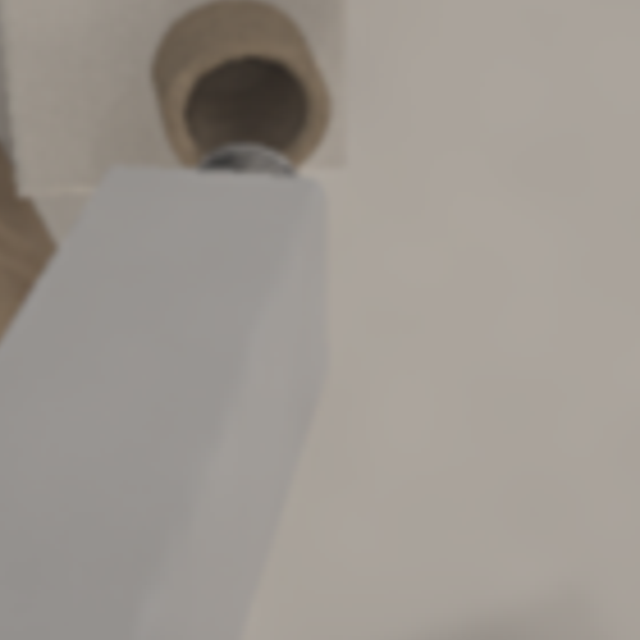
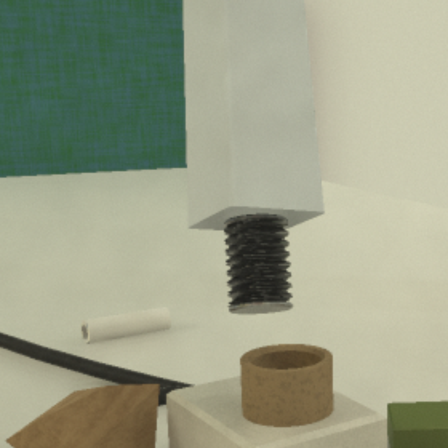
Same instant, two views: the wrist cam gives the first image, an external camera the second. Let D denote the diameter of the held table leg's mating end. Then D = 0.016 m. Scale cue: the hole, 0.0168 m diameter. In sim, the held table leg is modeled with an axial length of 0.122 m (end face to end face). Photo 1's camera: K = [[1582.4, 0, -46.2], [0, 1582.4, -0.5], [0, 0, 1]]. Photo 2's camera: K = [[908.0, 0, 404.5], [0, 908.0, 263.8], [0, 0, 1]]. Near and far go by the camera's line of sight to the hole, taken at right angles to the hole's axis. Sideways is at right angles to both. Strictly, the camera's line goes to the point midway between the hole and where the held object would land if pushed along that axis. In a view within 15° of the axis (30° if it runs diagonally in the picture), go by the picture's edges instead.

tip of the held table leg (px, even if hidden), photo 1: (249, 199)
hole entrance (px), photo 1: (247, 114)
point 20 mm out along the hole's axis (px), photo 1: (274, 192)
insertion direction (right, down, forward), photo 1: [0.00, -0.40, 0.91]
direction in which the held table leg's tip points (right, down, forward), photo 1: [0.35, -0.27, 0.90]
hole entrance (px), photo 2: (286, 357)
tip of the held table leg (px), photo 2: (261, 310)
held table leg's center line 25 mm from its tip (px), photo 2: (255, 208)
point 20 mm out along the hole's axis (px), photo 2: (284, 277)
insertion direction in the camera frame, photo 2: [0.00, 0.98, 0.21]
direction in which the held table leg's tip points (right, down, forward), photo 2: [0.08, 0.98, -0.15]
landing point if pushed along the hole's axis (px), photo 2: (262, 359)
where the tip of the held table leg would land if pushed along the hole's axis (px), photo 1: (233, 152)
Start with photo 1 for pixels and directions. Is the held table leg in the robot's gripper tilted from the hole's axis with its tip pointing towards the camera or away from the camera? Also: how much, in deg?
14° away
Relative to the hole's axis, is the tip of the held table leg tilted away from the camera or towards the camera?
away
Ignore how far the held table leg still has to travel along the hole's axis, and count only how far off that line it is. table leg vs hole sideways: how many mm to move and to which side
3 mm, right
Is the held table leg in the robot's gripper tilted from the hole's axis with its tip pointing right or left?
right
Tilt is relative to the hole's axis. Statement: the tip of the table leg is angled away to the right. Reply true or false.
true
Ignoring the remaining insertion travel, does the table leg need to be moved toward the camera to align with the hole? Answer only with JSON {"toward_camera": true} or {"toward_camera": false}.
{"toward_camera": true}
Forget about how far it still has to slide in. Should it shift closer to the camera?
Yes
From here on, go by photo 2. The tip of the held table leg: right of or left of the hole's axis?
left
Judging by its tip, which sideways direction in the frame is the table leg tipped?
Right
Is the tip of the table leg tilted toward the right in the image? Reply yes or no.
yes
